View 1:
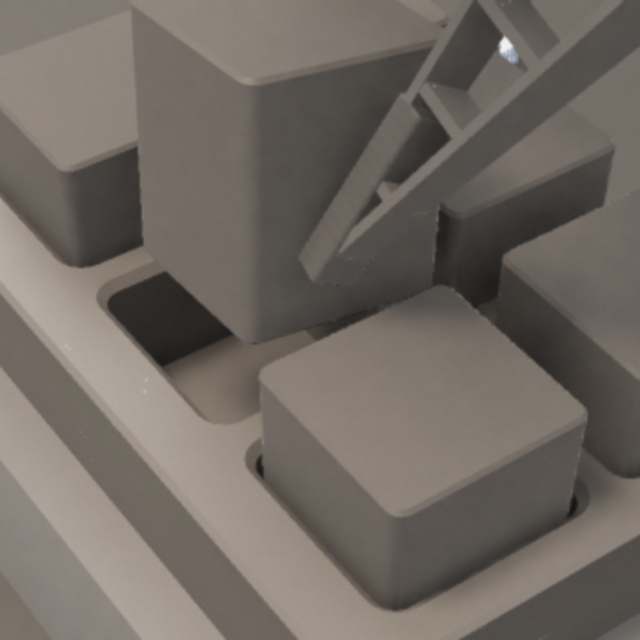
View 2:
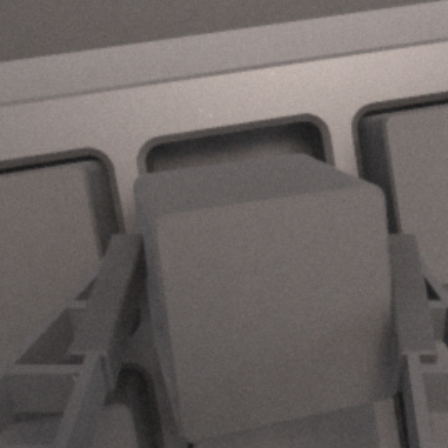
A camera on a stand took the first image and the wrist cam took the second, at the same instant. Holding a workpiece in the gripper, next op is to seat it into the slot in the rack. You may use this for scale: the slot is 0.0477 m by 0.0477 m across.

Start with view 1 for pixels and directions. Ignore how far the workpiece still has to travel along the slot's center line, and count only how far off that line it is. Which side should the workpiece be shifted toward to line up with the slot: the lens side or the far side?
the far side
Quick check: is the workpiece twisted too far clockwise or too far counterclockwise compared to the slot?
clockwise
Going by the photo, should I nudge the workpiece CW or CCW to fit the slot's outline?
Nudge it 3° CCW.
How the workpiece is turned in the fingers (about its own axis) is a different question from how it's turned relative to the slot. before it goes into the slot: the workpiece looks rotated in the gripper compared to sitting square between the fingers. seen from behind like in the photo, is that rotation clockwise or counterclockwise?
counterclockwise
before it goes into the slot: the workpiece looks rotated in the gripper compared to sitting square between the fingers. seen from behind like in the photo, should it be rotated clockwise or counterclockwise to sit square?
clockwise
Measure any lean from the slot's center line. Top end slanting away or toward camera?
away
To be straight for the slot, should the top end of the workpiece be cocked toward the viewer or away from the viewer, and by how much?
Toward the viewer, 11°
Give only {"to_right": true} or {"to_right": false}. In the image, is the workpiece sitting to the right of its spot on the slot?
{"to_right": true}
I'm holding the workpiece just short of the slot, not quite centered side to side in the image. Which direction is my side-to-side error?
Rightward.
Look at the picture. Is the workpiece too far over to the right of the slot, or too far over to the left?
right
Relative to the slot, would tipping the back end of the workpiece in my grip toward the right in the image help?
No
